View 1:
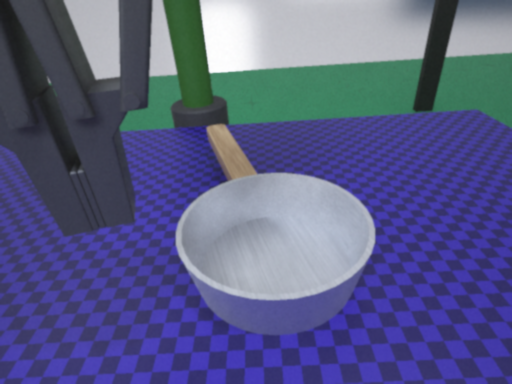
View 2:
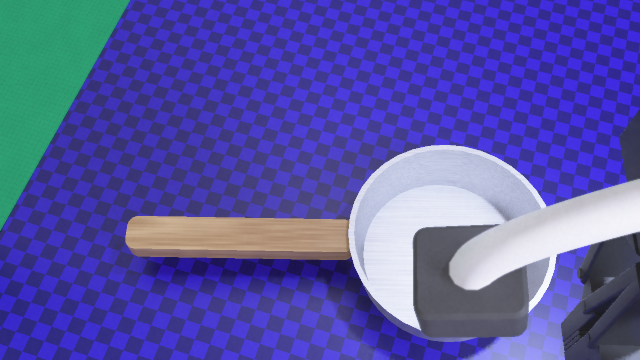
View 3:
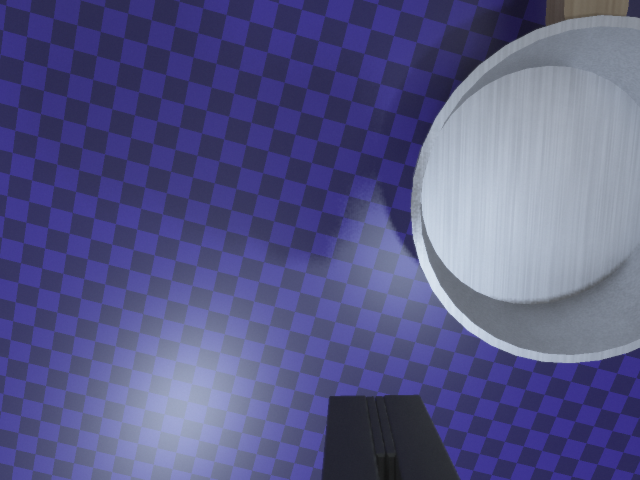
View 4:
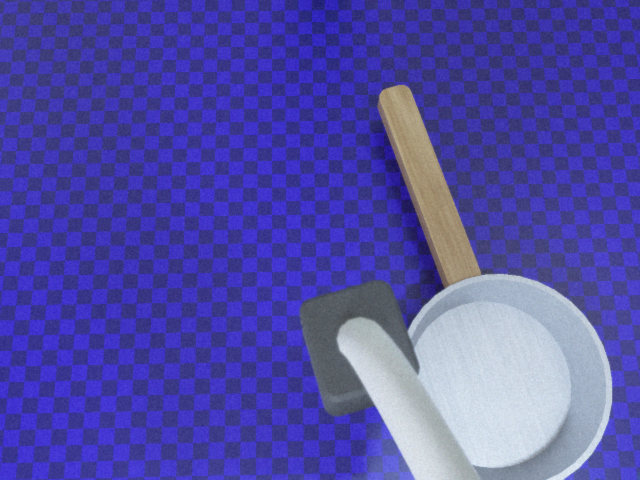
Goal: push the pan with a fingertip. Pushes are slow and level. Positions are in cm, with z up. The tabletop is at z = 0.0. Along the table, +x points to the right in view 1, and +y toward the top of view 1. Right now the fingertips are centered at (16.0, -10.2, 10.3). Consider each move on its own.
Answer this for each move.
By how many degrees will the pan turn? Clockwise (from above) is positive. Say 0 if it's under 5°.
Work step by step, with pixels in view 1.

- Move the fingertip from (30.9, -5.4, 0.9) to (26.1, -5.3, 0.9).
Center of mass: (268, 238)
Path: (404, 275) to (329, 277)
Looking along the push, its line passes 3.3 cm left of the center of mass.
Pushing on the left turns it clockwise.
Answer: 18

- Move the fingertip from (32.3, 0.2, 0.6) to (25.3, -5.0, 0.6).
Center of mass: (268, 238)
Path: (393, 223) to (316, 278)
Looking along the push, its line passes 4.4 cm left of the center of mass.
Pushing on the left turns it clockwise.
Answer: 34
